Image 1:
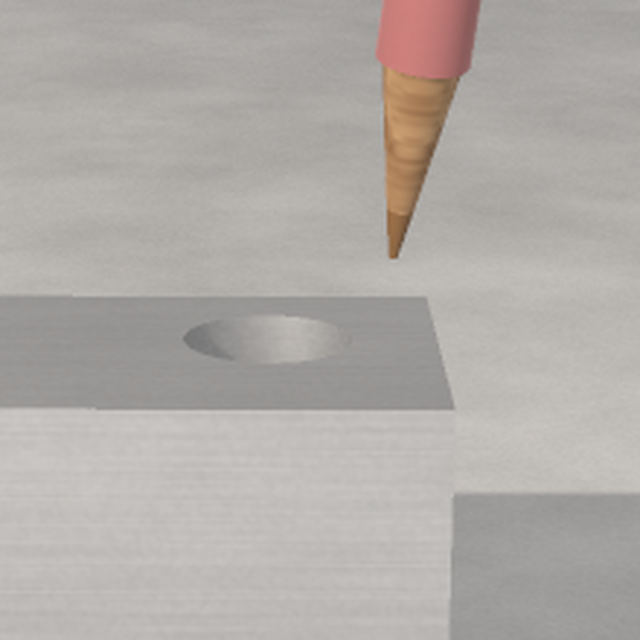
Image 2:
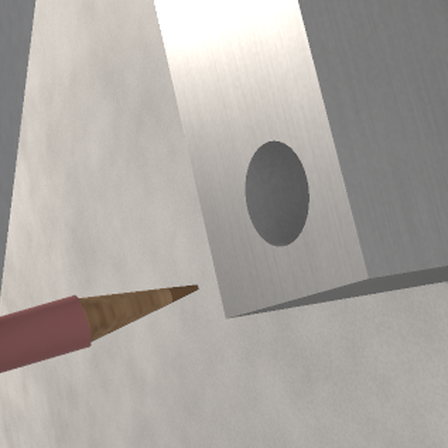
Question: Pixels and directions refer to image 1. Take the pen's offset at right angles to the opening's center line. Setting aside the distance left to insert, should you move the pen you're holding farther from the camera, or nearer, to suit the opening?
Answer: Farther
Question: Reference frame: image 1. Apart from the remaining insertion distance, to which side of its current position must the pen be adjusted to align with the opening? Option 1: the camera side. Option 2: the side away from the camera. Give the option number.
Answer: 2
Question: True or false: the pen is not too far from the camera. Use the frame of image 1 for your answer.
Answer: True
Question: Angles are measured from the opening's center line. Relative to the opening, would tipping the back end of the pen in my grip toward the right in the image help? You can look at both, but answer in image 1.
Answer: No
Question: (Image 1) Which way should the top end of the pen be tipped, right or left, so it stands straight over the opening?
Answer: It should be tipped left.
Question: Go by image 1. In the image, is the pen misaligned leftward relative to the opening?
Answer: No
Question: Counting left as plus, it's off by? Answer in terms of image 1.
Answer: -12 mm
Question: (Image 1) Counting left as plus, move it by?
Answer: 12 mm
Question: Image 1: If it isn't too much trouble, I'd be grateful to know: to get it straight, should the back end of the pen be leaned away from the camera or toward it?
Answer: Away
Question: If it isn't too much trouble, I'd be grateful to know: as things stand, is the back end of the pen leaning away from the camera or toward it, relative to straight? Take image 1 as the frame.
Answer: Toward
